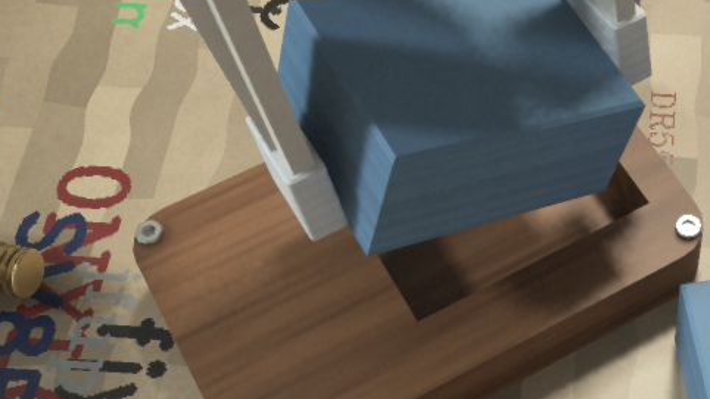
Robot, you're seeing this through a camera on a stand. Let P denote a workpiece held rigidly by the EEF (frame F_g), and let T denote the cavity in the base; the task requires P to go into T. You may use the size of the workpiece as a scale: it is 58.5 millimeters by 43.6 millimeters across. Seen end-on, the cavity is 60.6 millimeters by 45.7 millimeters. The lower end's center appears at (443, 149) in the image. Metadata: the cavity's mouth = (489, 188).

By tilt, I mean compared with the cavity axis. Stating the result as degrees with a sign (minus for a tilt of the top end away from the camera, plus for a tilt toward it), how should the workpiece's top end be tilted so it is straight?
+6°

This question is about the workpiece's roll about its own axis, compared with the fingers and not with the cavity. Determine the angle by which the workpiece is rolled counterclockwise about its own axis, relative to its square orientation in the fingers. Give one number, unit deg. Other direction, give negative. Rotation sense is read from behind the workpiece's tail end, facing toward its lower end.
0

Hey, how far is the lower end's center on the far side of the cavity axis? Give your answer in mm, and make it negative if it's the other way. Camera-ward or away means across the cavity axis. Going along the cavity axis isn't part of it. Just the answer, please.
-3

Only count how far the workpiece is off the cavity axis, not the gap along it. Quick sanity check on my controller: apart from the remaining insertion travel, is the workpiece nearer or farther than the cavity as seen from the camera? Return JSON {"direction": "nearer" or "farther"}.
{"direction": "nearer"}

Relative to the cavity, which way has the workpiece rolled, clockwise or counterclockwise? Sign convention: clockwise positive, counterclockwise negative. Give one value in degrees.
-1

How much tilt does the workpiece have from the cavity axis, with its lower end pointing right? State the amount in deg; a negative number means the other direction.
-20

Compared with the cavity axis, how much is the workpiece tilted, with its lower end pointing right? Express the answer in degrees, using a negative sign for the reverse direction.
-20
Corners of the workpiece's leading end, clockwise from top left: (278, 105), (506, 61), (598, 191), (368, 254)
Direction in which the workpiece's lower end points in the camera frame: [-0.34, 0.58, 0.74]
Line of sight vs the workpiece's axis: 45 degrees
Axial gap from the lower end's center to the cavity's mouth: 23 mm
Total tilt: 21 degrees
